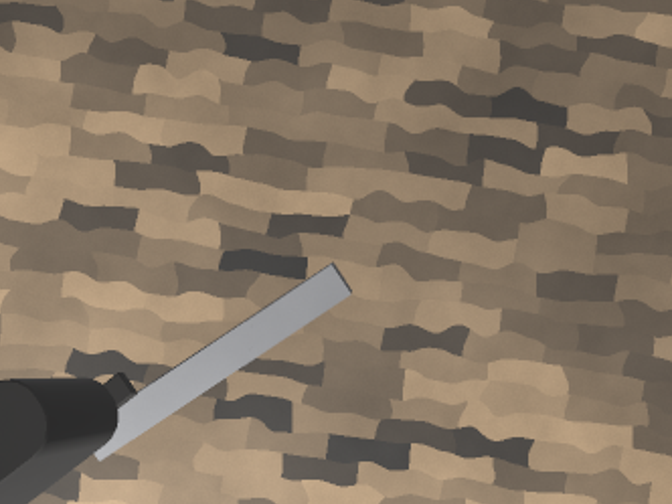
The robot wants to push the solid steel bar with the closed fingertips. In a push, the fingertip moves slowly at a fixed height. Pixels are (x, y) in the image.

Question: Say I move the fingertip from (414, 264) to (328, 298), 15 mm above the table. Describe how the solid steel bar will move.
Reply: It slides along with almost no turn.
